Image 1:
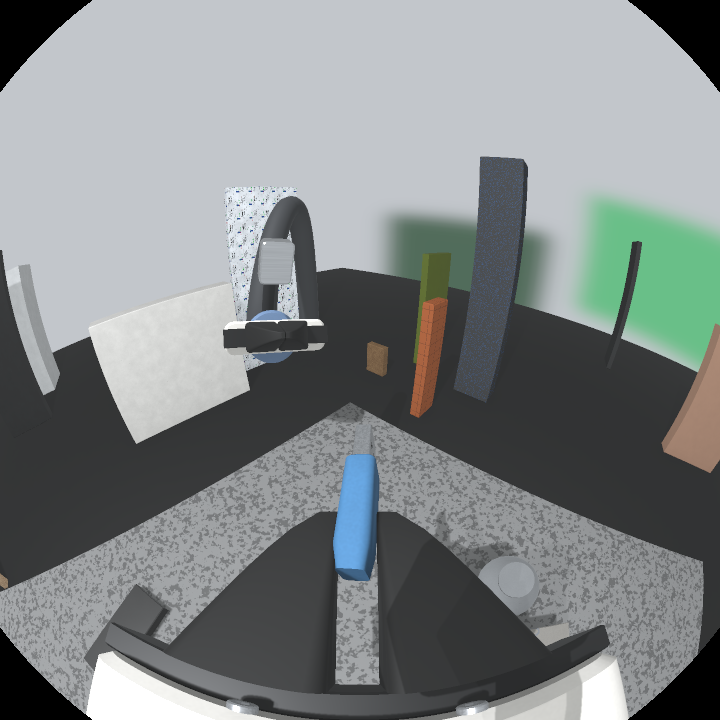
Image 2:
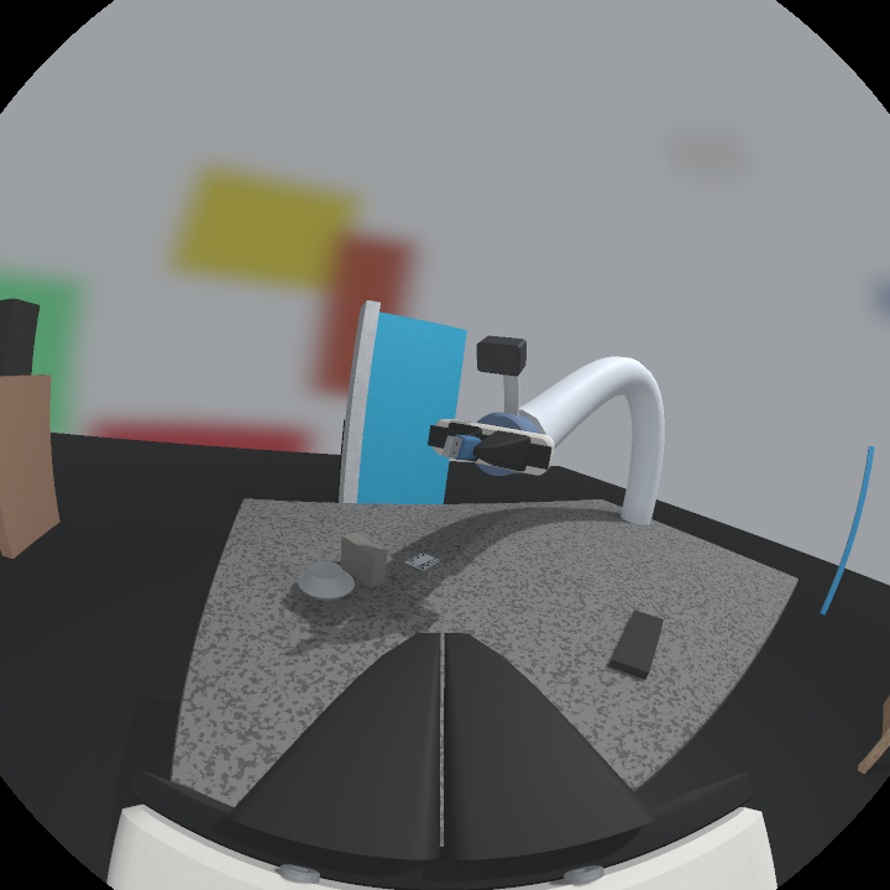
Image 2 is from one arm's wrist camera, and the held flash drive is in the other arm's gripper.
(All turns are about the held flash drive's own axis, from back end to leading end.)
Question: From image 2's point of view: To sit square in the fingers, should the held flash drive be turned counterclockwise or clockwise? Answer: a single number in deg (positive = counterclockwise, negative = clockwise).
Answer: 8.9
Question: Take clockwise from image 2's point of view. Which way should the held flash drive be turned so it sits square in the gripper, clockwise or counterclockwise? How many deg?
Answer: Counterclockwise, 8.9°
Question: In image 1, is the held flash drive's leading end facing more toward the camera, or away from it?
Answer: Away
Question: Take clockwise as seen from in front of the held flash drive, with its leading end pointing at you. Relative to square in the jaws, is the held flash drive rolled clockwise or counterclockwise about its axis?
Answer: Clockwise
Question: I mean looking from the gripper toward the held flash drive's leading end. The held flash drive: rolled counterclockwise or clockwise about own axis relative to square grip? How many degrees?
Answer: Counterclockwise, 8.9°
